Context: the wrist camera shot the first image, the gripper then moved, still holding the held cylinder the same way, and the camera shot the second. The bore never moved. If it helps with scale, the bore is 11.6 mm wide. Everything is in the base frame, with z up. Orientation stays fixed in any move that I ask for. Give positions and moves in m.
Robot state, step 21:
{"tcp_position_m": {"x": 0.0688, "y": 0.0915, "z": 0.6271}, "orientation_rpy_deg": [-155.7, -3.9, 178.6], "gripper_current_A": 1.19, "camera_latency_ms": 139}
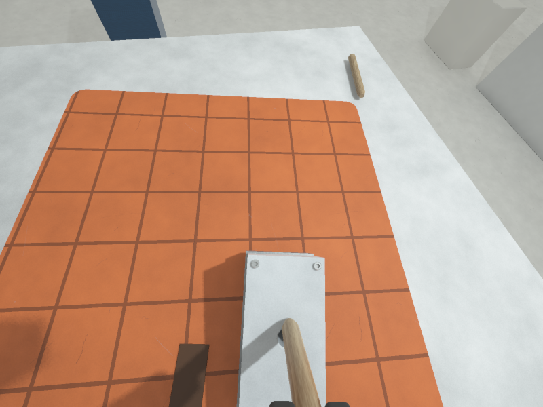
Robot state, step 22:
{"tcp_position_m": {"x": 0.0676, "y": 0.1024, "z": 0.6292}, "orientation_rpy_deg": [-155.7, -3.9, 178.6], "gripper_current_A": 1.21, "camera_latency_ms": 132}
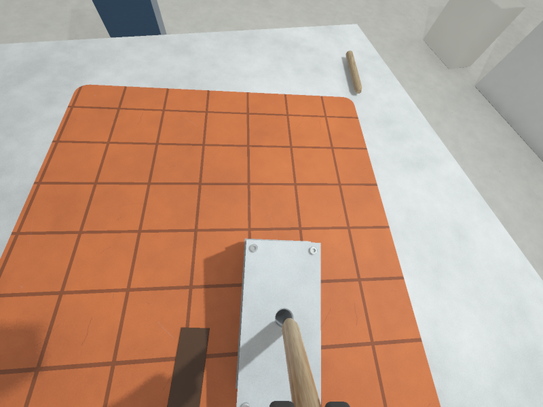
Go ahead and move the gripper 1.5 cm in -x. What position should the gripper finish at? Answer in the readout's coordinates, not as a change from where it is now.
{"x": 0.0526, "y": 0.1024, "z": 0.6292}
